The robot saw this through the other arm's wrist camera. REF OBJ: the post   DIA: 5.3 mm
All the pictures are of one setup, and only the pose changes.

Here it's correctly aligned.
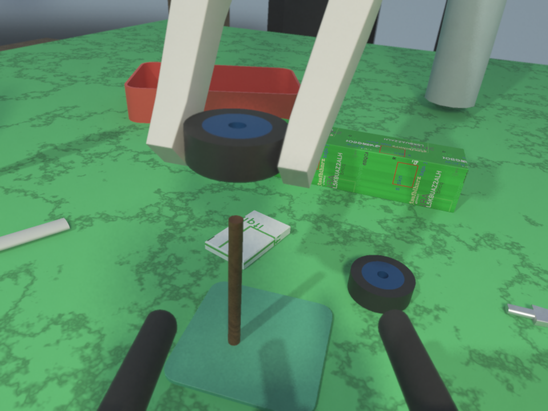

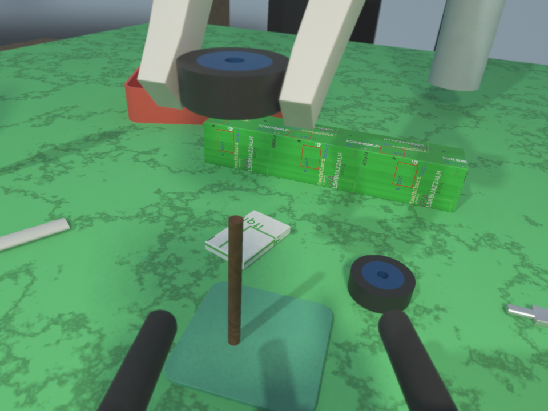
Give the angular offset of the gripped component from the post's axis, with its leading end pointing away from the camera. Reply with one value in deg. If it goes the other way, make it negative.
+2
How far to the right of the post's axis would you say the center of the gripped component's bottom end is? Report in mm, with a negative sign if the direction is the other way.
-1
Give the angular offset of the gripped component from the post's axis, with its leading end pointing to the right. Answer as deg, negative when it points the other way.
+2
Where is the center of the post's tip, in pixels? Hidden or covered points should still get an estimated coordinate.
(235, 219)

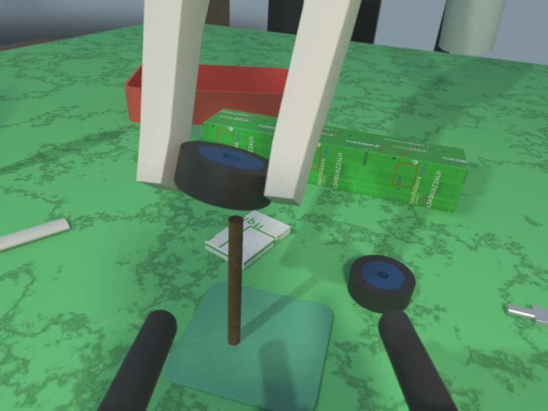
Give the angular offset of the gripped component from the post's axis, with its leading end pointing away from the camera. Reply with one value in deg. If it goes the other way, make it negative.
-10
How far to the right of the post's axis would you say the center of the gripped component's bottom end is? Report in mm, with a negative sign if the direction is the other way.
-4
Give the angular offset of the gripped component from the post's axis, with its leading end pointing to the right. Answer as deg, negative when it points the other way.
-13
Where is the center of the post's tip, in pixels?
(235, 219)
